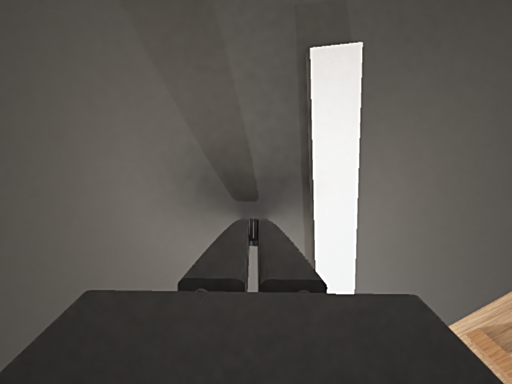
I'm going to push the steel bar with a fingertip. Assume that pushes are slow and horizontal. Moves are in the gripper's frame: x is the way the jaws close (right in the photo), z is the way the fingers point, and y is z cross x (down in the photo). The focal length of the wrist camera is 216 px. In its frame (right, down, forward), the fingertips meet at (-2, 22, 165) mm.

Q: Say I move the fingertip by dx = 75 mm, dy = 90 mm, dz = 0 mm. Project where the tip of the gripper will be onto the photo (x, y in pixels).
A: (337, 317)

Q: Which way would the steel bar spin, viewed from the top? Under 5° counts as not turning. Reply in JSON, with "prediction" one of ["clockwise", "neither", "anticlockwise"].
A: {"prediction": "anticlockwise"}
